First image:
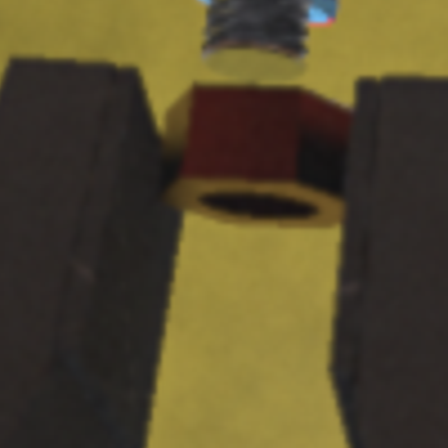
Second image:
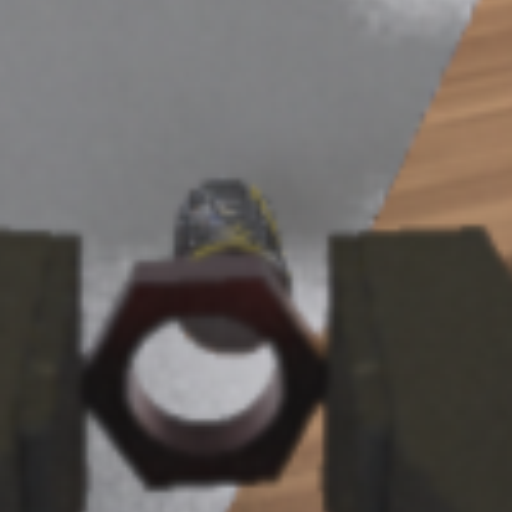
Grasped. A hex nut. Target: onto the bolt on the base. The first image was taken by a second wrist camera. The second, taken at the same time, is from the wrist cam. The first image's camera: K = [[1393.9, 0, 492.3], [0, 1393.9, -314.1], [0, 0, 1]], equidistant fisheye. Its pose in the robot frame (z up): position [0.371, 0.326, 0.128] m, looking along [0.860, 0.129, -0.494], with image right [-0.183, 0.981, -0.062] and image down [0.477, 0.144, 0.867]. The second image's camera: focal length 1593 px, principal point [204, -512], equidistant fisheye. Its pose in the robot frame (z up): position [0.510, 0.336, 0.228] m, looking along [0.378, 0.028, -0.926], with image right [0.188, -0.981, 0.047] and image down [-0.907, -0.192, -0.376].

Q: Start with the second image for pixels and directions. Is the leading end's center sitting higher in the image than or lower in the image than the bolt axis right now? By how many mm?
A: 3.3 mm lower
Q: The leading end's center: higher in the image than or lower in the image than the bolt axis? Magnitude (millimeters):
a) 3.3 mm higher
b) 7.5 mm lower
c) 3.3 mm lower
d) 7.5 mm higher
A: c
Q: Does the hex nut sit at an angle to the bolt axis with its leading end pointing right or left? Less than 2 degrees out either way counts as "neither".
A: neither
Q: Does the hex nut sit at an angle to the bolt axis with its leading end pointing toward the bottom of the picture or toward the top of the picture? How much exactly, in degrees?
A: 0 degrees
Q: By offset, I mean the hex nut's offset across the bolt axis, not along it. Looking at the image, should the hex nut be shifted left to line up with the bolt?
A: No
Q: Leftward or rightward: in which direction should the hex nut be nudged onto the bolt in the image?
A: Rightward
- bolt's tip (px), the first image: [253, 66]
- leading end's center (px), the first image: [267, 112]
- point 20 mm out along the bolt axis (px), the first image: [234, 281]
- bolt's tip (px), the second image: [232, 300]
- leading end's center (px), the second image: [203, 356]
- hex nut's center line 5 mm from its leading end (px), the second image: [204, 373]
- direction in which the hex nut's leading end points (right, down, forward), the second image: [-0.01, 0.29, 0.96]
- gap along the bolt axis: 5.3 mm
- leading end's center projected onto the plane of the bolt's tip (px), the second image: [203, 340]
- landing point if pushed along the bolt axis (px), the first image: [272, 55]
